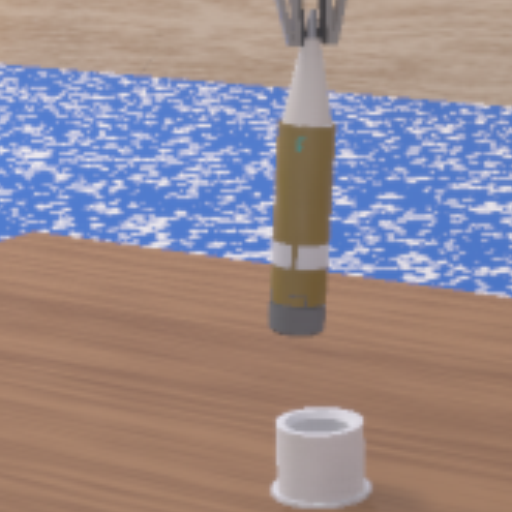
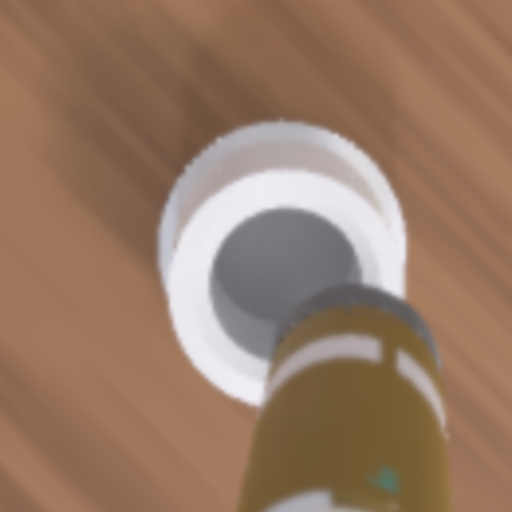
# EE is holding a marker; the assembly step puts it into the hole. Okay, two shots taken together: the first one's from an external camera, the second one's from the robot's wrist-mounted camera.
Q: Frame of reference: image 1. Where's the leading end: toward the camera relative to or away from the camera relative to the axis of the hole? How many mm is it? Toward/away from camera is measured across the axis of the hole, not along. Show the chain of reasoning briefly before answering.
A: Image 1: leading end at (296, 330), hole at (319, 421)
Image 2: leading end at (356, 367), hole at (286, 289)
Let g be the gap along the axis, d the offset away from image 1's camera, and s the offset to the right in image 1
s ≈ -6.3 mm
In image 1 it looks 27.6 mm out along the axis: 0.95 g + 0.32 d = 27.6
In image 2 it looks 8.2 mm out along the axis: 0.23 g + 0.93 d - 0.29 s = 8.2
Solving: g = 29.2 mm, d = -0.4 mm
Final answer: toward, 0.4 mm

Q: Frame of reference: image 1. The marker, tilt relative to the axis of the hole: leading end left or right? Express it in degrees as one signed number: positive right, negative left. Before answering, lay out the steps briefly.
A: Leading end at (296, 330)
50 mm back along its center line: (304, 164)
If it were straight, that would be at (291, 164)
The difference has a component of 13.7 px right
At about 3.44 px/mm, that's 13.7 / 3.44 = 4.0 mm
Its rear end leans asin(4.0 / 50) = 5° that way, so its leading end points left
Final answer: -5

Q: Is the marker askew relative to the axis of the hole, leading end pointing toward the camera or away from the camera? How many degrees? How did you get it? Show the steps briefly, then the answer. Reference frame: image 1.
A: If it were straight, the marker would be seen about 74° from end-on
It's seen about 75° from end-on
Its rear end leans 75 - 74 = 1° away from the camera, so its leading end points toward the camera
Final answer: toward, 1 deg
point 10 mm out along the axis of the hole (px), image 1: (318, 390)
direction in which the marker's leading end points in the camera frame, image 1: [-0.07, 0.94, 0.33]
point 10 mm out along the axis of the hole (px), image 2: (288, 311)
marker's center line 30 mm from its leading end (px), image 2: (348, 465)
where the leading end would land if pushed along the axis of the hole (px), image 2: (340, 295)
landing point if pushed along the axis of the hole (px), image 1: (299, 422)

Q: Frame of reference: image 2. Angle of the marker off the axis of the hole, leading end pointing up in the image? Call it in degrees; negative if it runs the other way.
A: 0
